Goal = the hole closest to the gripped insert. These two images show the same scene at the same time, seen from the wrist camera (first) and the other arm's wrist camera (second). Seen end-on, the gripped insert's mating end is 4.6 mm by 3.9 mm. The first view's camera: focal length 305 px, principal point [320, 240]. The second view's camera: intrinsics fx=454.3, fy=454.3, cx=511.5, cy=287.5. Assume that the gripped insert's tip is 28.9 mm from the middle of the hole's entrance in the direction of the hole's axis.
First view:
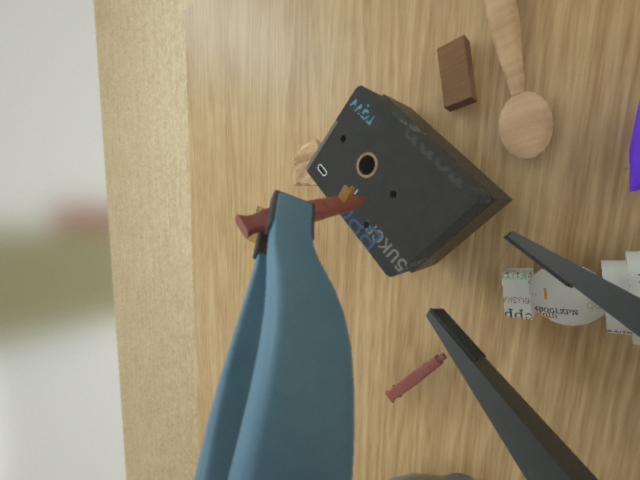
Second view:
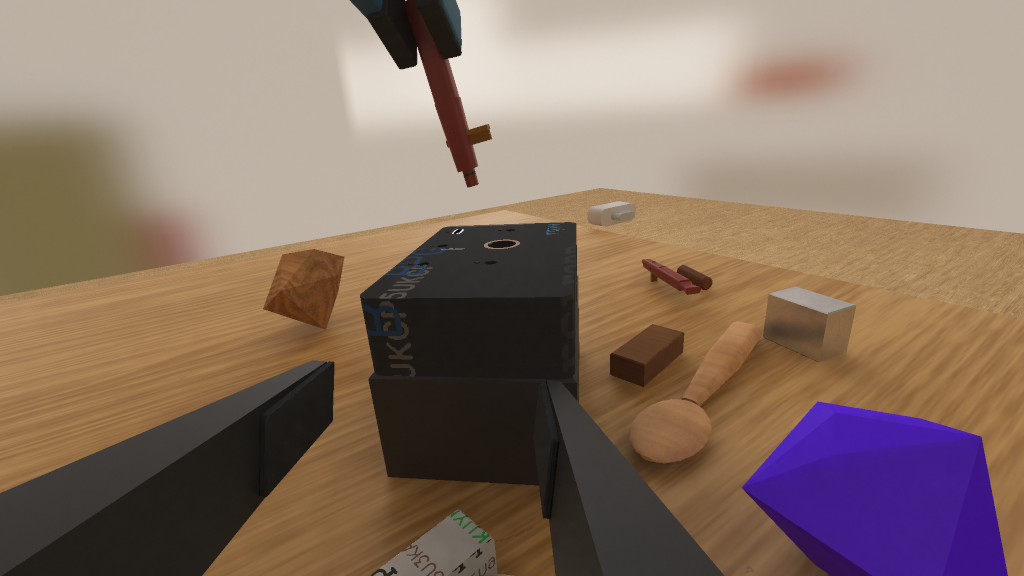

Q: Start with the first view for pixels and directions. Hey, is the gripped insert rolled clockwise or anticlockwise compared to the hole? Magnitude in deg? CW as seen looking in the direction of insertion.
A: Can't tell exactly from this view: somewhere between 17° clockwise and 17° anticlockwise. A closer look or another angle would help.
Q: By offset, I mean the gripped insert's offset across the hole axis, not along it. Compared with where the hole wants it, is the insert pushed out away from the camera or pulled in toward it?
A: Pushed out
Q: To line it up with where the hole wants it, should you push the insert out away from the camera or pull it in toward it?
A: Pull in
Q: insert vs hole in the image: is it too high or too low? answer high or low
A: low
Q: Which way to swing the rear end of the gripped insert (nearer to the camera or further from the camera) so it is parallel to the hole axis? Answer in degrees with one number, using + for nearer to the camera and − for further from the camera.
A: 8
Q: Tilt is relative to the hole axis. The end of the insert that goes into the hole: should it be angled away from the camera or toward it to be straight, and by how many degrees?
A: Away from the camera, 8°
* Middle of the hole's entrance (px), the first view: [393, 194]
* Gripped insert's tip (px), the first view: [362, 200]
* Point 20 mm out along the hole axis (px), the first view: [374, 193]
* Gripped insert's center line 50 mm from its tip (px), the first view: [283, 217]
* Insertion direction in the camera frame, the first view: [0.67, -0.08, 0.73]
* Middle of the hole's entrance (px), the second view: [490, 262]
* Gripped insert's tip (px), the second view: [473, 185]
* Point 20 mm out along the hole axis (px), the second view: [486, 209]
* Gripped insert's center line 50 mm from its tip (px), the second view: [426, 32]
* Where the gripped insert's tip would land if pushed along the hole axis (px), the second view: [480, 263]
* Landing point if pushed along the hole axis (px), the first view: [390, 200]
